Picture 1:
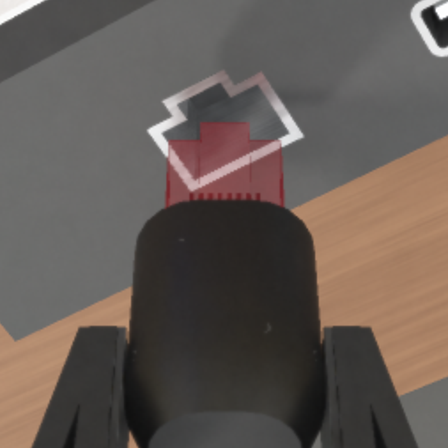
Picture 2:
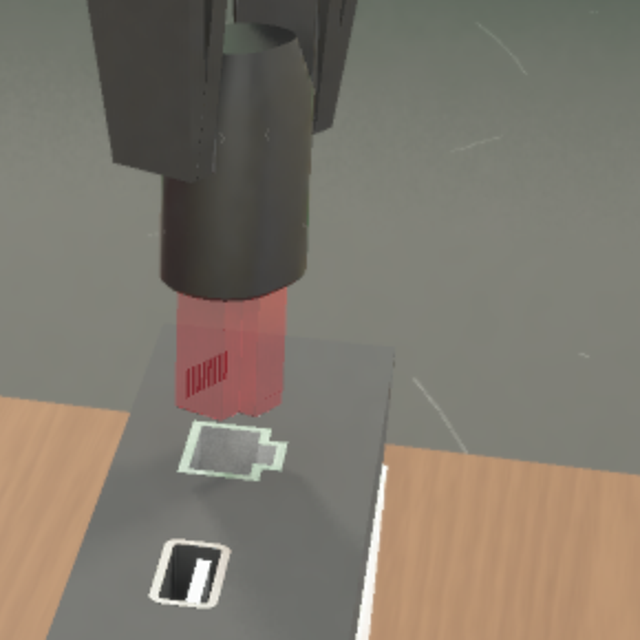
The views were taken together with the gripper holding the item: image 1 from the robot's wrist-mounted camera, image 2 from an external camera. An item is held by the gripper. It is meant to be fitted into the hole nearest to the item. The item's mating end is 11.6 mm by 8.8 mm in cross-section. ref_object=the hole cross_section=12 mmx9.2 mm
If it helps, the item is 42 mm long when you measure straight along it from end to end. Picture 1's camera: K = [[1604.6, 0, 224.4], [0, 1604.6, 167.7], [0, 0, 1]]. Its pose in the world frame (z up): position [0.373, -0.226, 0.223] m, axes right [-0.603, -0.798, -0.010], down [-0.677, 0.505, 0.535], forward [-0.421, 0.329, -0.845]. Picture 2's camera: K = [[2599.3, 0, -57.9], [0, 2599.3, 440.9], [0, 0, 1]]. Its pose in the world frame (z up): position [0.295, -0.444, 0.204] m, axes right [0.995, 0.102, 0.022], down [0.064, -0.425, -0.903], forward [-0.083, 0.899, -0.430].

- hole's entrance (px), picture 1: (225, 132)
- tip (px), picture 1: (224, 164)
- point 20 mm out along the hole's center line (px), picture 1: (223, 239)
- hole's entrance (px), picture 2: (225, 450)
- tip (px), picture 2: (229, 399)
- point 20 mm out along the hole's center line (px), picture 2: (237, 289)
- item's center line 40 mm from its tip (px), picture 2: (239, 59)
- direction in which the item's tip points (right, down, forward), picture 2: [0.02, 0.91, 0.41]
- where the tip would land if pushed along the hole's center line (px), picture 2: (225, 450)
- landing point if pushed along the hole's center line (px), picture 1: (225, 132)
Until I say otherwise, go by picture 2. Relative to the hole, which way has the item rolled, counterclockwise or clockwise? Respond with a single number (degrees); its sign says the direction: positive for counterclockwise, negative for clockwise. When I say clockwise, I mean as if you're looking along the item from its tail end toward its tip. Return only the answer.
-30.5
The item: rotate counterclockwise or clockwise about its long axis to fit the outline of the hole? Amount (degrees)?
counterclockwise, 30.5°
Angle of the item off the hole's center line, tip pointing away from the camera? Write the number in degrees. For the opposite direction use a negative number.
-1.0
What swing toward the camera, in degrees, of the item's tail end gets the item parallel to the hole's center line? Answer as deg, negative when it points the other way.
1.0
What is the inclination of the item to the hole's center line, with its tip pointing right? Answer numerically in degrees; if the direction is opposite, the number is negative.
2.4
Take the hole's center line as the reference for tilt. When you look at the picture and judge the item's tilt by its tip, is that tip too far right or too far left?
The tip is too far right.
